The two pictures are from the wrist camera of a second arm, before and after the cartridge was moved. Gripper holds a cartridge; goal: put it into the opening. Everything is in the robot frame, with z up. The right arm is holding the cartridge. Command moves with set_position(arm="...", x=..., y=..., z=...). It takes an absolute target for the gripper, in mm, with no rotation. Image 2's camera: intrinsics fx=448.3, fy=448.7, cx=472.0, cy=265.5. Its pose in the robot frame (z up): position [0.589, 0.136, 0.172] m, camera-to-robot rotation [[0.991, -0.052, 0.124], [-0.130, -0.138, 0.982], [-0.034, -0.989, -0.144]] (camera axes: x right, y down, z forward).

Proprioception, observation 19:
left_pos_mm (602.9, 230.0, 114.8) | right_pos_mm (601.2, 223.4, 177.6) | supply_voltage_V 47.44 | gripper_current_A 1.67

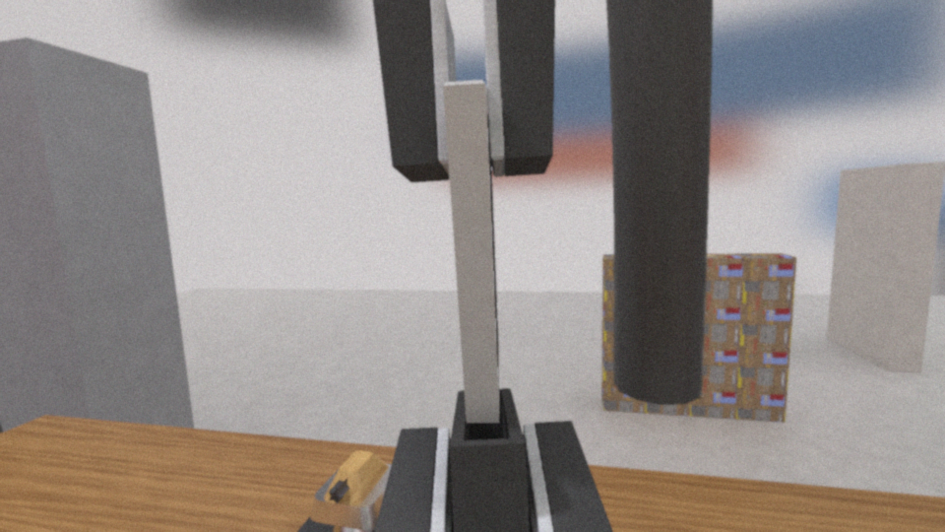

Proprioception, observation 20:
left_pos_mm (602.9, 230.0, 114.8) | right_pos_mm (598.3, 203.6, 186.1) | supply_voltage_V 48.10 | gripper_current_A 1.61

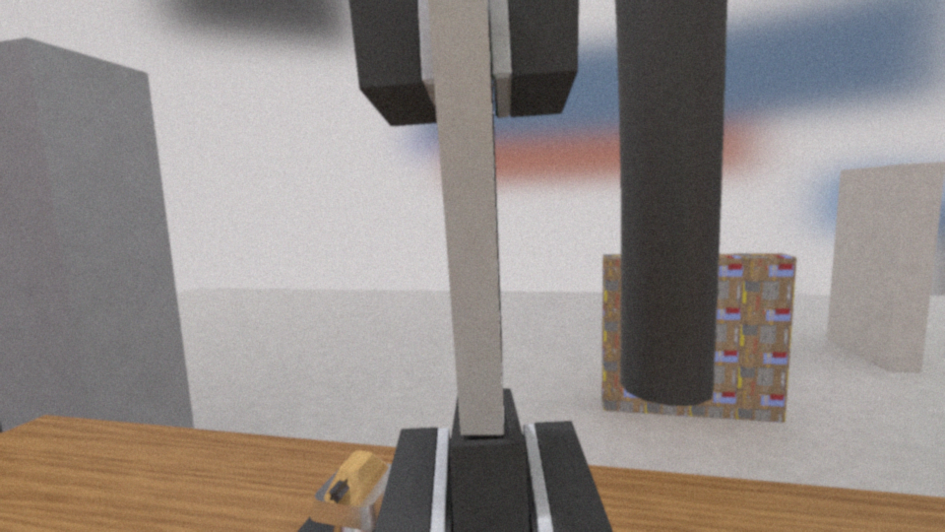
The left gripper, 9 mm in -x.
set_position(arm="left", x=593.9, y=230.0, z=114.8)
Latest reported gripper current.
1.61 A
